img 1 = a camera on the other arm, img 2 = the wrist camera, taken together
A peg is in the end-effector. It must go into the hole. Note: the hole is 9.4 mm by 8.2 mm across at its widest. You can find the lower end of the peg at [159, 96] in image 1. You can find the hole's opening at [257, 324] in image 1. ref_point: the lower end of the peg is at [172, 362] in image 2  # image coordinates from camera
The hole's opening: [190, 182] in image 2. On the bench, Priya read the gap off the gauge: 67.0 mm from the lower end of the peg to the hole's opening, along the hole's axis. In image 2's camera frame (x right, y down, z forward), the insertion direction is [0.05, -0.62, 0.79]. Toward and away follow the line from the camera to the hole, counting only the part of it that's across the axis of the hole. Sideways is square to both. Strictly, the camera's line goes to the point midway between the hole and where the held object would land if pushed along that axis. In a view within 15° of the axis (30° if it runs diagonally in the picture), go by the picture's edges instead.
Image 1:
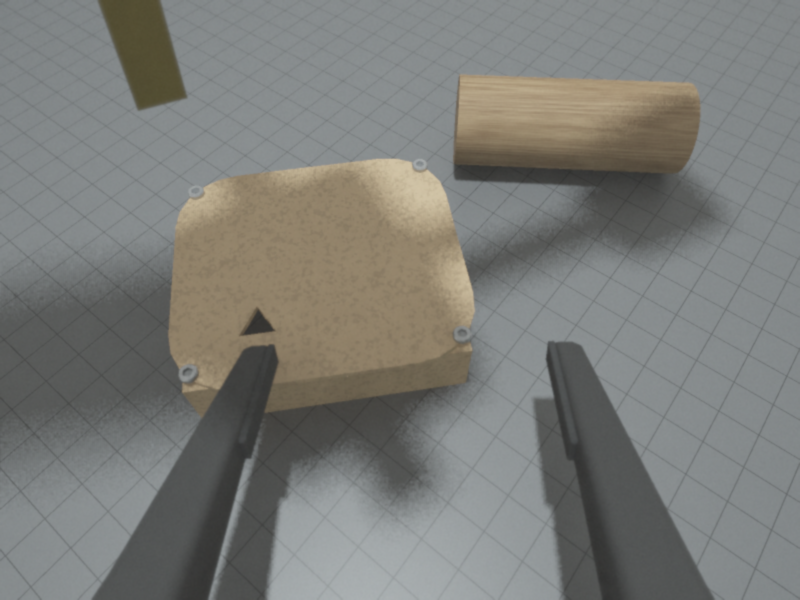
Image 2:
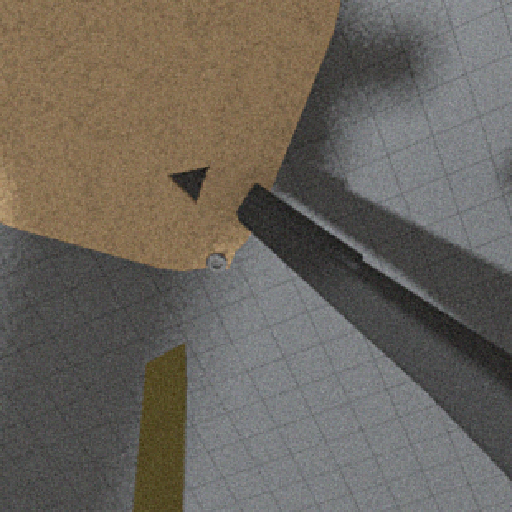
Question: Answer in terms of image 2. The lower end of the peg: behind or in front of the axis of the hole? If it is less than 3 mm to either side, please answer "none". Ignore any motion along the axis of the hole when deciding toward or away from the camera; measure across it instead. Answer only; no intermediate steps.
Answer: none
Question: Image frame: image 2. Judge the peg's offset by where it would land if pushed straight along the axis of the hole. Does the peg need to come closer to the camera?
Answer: Yes.
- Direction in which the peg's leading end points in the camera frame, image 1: [-0.05, 0.58, 0.81]
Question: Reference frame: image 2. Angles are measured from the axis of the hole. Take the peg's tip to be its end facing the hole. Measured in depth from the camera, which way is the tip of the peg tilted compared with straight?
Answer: Away from the camera
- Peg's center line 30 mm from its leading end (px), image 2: [167, 471]
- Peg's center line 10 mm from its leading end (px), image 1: [139, 36]
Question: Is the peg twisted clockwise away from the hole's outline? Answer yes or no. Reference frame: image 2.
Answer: No
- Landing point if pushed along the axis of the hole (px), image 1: [251, 317]
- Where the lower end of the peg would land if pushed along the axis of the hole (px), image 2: [179, 186]
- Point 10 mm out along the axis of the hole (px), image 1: [248, 302]
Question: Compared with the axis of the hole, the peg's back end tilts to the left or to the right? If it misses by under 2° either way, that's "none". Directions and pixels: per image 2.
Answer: none
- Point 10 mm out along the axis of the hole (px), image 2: [190, 203]
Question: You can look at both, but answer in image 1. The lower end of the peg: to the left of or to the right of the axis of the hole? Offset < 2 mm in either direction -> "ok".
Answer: ok
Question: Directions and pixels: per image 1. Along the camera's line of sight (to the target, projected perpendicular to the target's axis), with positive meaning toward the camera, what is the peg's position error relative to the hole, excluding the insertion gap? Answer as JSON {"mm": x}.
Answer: {"mm": -2.5}
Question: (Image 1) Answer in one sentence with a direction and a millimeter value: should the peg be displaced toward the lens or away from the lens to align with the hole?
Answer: It should be displaced 2.5 mm toward the lens.
